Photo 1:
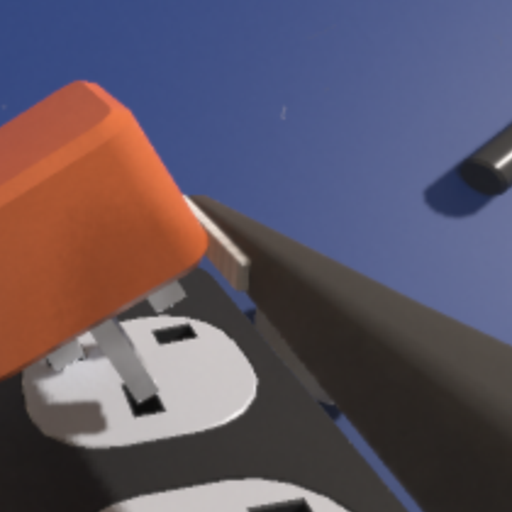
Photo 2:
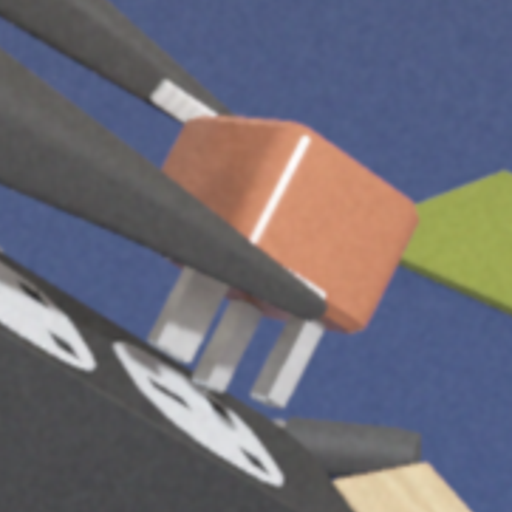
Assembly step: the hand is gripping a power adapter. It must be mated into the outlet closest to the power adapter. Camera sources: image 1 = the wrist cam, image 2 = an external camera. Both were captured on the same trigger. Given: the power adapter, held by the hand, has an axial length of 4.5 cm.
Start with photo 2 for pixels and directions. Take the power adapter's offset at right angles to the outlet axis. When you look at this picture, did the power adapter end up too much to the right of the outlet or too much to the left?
left
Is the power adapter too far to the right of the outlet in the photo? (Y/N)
N
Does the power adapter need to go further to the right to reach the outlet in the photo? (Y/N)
Y
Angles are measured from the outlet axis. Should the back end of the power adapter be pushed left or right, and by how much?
Right, 10°
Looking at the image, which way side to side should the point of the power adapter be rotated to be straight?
Left
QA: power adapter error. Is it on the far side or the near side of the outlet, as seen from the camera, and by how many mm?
Near side, 2 mm
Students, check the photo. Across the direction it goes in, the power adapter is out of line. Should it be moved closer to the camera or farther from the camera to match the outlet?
Farther
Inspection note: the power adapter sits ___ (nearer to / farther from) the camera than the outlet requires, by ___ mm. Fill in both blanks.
Nearer to, 2 mm
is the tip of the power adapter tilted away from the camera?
no
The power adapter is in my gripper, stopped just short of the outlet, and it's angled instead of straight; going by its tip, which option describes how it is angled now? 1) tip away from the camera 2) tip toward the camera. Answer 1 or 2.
2
